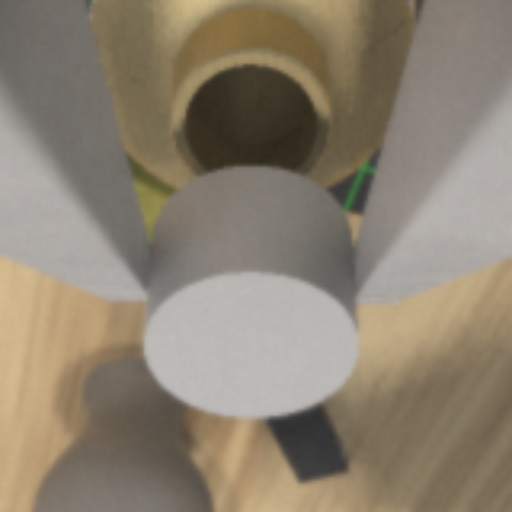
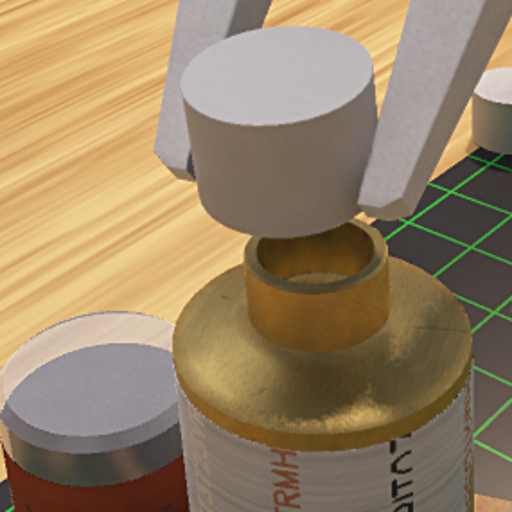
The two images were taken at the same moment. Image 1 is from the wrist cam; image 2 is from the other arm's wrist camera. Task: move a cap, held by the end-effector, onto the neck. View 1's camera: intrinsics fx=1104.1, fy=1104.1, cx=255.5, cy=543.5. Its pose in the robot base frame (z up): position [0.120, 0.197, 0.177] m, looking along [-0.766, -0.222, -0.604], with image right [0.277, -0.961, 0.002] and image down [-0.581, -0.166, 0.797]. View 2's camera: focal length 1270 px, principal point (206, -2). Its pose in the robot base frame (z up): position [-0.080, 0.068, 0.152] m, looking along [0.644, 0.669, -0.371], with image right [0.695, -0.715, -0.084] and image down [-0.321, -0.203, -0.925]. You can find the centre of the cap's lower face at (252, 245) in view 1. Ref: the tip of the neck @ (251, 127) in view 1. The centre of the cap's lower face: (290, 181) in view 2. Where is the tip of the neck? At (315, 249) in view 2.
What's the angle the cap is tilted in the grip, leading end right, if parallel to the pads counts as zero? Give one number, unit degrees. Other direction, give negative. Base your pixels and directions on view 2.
0
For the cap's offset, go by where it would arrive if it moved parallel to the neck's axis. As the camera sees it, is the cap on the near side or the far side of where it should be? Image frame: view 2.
the near side
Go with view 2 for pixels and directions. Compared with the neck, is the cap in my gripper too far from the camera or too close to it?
It's too close to the camera.
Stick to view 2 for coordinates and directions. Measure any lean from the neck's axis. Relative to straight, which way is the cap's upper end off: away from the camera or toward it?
Its upper end is off toward the camera.
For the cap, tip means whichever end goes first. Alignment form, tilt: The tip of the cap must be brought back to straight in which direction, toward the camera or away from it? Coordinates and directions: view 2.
The tip must be brought back 5° toward the camera.
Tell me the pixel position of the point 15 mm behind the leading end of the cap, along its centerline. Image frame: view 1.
(251, 334)
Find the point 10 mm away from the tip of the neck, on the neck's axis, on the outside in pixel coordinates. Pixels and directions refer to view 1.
(250, 173)
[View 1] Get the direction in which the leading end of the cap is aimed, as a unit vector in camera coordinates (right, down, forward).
[0.00, -0.85, 0.52]
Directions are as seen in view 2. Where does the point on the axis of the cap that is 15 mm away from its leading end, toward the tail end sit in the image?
(278, 89)
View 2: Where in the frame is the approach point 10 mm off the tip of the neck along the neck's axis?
(311, 190)
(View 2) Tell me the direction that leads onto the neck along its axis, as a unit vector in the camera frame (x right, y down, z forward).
[0.08, 0.92, 0.37]
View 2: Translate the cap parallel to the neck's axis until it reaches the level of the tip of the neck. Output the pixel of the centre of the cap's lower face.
(296, 275)
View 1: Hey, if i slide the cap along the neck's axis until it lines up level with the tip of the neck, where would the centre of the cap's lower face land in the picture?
(252, 174)
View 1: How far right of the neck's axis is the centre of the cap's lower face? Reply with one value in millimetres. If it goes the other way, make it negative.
0.2
